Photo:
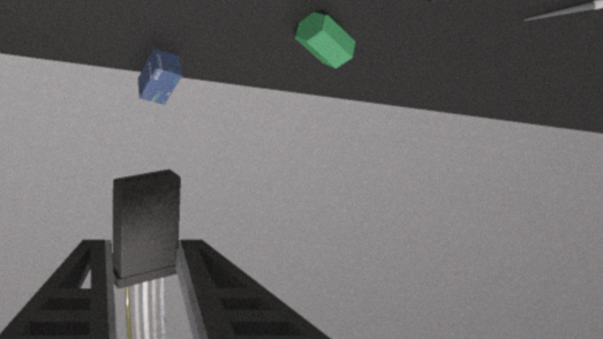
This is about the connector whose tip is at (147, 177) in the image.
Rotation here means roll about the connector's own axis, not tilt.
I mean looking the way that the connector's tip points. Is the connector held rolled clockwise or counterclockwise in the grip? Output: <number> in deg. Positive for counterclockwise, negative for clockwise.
-23

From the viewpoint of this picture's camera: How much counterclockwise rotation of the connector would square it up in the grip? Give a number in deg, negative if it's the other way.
-23

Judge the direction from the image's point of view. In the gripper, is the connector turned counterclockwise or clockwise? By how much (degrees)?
counterclockwise, 23 degrees
